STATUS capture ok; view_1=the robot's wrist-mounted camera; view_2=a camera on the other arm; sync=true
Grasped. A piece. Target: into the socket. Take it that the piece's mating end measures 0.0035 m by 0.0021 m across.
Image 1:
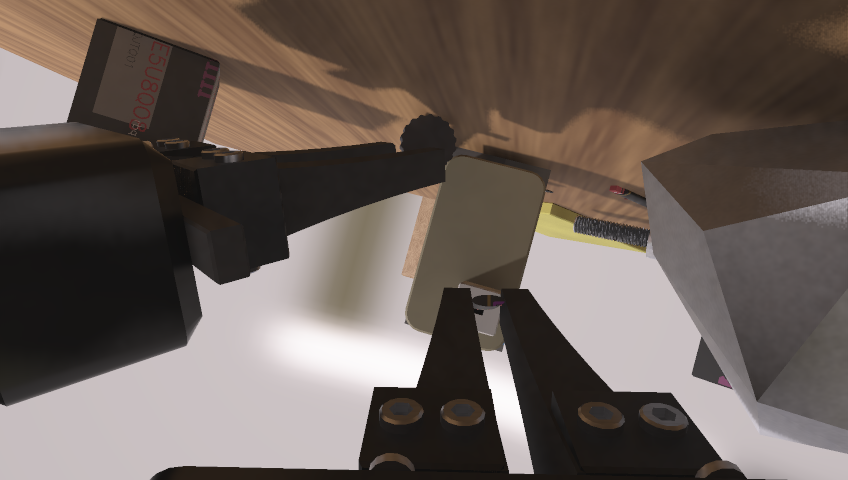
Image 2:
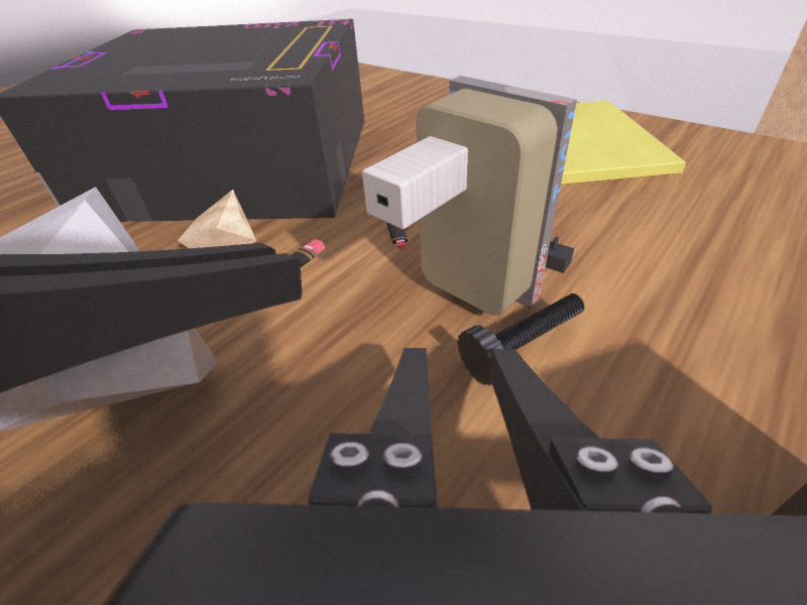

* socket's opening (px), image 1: (477, 309)
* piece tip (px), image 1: (483, 305)
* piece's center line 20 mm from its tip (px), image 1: (487, 301)
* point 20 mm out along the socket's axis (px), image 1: (476, 314)
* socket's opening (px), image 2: (382, 200)
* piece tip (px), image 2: (320, 243)
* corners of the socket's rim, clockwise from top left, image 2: (376, 194), (387, 198), (388, 206), (377, 202)
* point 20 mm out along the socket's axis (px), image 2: (327, 231)
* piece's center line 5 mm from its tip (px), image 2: (305, 254)
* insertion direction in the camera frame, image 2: [0.67, -0.52, 0.52]
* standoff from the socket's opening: 22.1 mm
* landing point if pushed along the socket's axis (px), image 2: (380, 208)
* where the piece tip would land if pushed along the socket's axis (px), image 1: (483, 301)

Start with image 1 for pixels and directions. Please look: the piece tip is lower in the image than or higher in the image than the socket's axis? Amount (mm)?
higher, 2.5 mm

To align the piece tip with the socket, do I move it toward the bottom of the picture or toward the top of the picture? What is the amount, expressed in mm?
down, 2.5 mm

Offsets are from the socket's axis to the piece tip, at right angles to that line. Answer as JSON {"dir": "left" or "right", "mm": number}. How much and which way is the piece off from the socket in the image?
{"dir": "right", "mm": 2.1}

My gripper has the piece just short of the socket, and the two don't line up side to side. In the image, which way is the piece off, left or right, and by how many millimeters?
Right, 2.1 mm

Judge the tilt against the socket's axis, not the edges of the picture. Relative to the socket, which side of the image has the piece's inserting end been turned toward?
Left

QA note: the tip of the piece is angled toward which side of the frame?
Left

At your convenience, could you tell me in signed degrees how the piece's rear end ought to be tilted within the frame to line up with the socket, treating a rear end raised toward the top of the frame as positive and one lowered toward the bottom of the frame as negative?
-6.5°

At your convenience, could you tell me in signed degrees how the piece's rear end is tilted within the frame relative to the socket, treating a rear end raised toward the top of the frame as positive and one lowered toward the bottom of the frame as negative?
+6.5°

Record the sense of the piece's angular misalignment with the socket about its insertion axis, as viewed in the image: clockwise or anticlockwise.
anticlockwise
